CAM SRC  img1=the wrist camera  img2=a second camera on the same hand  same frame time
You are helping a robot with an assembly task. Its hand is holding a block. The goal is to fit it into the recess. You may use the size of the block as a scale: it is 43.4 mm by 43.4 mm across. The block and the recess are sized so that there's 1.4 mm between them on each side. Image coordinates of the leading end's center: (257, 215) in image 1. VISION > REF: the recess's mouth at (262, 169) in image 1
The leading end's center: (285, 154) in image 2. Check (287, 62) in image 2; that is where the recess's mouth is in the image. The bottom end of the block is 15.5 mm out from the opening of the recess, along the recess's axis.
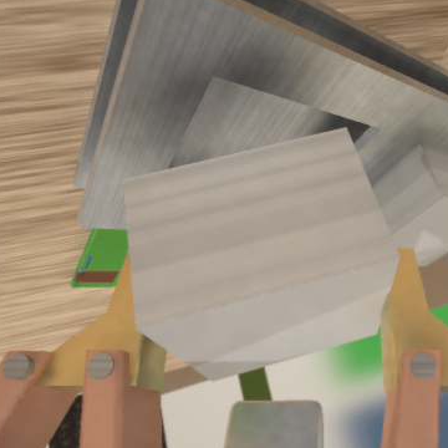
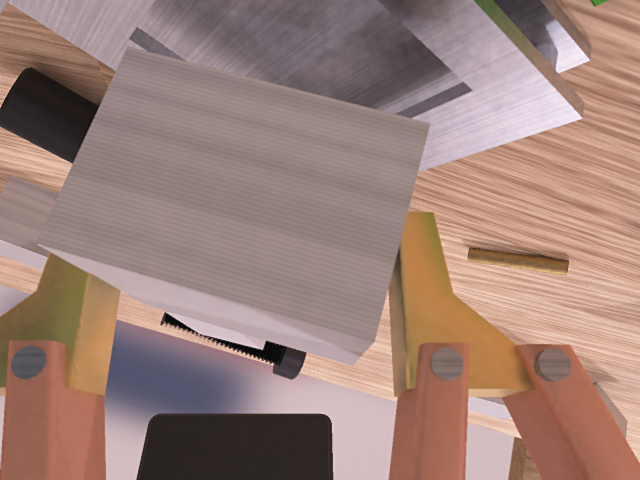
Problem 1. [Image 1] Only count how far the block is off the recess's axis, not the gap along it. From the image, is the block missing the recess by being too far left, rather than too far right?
Yes
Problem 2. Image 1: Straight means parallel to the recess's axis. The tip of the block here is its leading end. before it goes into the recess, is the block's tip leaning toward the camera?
no
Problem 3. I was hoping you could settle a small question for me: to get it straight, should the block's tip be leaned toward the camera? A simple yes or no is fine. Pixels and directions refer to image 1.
Yes
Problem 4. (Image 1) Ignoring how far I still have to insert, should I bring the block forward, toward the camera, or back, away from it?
I should bring it back.
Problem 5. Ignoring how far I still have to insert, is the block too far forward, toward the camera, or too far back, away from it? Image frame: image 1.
It's too far forward.
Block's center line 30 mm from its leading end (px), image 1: (287, 332)
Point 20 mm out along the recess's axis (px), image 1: (281, 235)
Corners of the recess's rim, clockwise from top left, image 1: (213, 76), (381, 128), (290, 221), (147, 209)
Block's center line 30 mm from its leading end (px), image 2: (229, 318)
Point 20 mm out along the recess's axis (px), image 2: (250, 155)
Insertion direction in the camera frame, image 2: [0.29, -0.88, 0.37]
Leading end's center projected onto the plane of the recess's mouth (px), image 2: (310, 86)
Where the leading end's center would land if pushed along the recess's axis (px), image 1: (243, 162)
